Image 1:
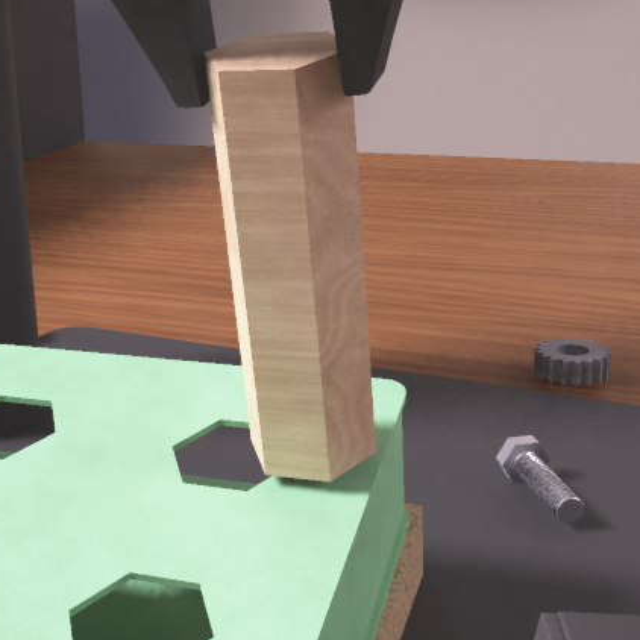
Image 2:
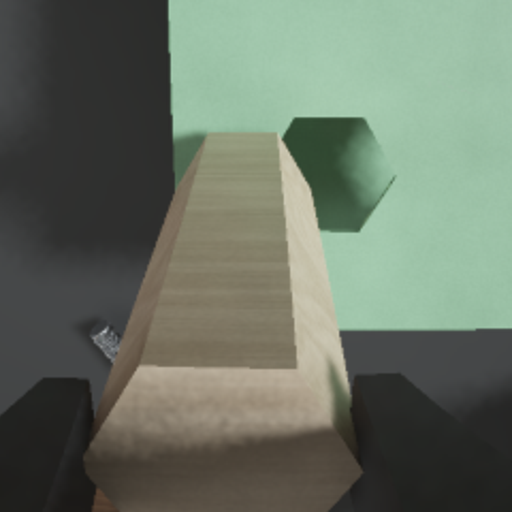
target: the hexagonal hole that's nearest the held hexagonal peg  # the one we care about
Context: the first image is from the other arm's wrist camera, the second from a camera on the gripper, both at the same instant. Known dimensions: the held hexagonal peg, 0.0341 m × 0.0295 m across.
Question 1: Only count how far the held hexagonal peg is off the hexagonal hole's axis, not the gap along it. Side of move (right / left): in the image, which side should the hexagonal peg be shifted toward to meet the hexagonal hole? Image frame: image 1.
Left

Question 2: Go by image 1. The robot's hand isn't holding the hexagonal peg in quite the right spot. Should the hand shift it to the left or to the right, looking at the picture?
It should shift it to the left.

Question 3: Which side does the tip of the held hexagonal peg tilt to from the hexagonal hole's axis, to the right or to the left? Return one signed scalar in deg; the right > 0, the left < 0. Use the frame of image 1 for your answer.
+1.1

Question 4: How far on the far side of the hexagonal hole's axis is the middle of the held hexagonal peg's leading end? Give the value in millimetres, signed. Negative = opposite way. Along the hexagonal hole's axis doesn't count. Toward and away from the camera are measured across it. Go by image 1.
-5

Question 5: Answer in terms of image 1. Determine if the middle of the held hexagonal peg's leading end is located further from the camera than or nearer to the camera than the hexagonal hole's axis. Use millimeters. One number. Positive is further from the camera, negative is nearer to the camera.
-5

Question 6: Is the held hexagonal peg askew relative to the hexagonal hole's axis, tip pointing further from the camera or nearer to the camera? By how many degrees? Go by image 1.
0.4° nearer
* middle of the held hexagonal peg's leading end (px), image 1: (312, 445)
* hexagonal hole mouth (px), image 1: (233, 453)
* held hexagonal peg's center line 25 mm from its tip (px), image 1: (304, 364)
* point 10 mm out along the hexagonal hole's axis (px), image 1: (229, 422)
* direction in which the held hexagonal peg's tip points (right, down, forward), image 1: [0.12, 0.88, 0.46]
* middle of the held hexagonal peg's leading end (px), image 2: (243, 189)
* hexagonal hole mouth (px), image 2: (328, 176)
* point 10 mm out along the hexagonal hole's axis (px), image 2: (330, 188)
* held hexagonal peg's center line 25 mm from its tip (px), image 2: (240, 224)
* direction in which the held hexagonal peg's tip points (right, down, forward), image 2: [0.08, -0.34, 0.94]
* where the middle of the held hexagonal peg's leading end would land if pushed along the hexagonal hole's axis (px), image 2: (243, 184)
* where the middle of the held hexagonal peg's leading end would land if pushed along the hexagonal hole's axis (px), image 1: (313, 457)
